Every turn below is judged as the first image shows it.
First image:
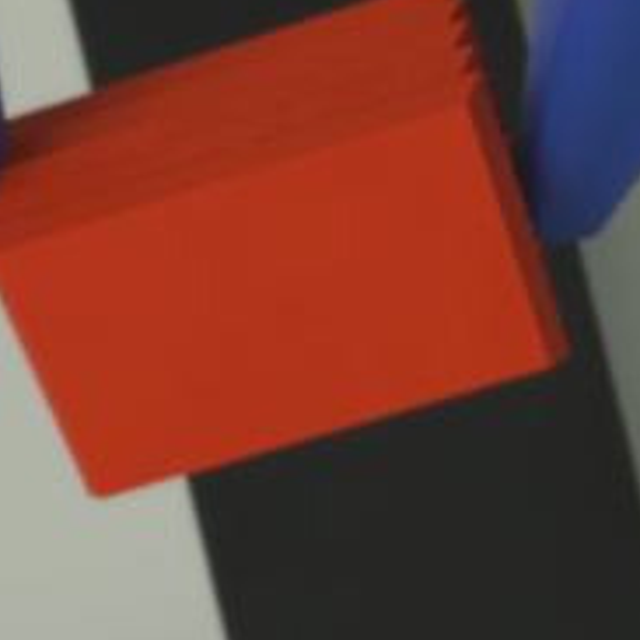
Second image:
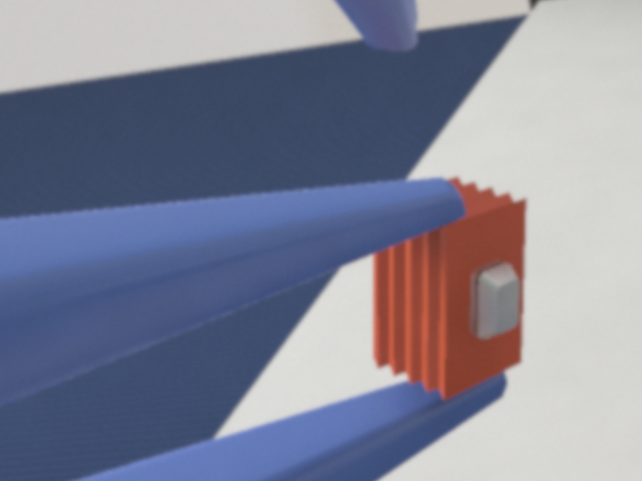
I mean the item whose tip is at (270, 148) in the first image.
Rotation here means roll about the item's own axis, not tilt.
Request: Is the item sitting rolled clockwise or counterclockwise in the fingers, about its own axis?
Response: counterclockwise
